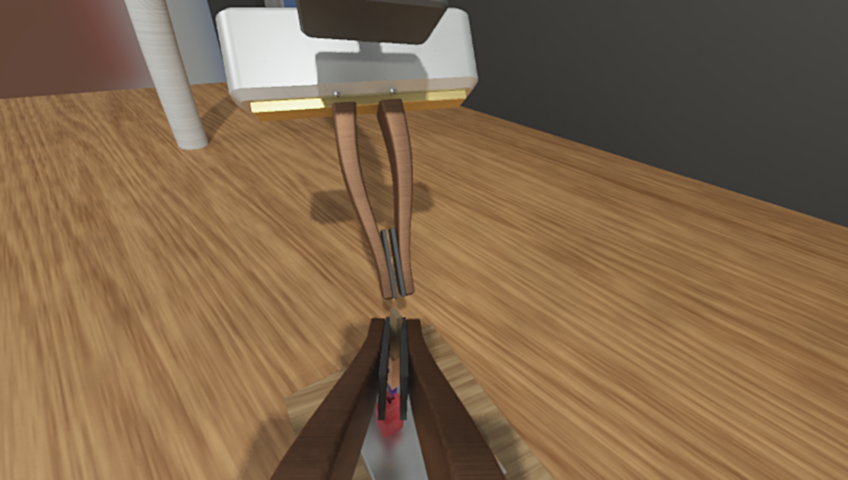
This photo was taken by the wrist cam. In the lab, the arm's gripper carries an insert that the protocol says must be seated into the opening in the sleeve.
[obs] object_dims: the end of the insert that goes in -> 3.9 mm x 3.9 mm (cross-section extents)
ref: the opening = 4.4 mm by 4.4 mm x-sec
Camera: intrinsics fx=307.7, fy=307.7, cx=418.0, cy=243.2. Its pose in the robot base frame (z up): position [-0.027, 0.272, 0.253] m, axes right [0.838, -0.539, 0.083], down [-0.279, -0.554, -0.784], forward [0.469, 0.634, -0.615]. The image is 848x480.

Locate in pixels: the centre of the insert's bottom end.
(393, 392)

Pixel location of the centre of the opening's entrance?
(391, 398)

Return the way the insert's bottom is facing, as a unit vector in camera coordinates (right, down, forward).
[-0.07, 0.78, 0.62]

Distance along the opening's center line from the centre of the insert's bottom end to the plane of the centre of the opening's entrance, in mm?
9.8 mm

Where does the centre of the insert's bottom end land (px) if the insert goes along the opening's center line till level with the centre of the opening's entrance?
(392, 401)

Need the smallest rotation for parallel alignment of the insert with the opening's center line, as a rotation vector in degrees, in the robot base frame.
[0, 1, 0]

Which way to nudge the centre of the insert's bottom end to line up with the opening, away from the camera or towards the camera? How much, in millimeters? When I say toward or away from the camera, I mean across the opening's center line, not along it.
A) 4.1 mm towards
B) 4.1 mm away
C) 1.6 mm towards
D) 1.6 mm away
D

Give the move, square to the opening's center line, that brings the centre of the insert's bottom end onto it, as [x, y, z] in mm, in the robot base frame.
[0.0, 1.9, 0.0]

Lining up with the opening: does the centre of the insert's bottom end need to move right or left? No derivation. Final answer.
Left

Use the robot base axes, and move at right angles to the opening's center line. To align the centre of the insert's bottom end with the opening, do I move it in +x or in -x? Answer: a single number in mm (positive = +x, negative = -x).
0.0

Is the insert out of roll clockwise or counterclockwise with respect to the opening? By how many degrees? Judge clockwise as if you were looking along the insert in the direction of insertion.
Can't tell exactly from this view: probably between 10° clockwise and 24° counterclockwise. I'd look again from closer, or from another side.
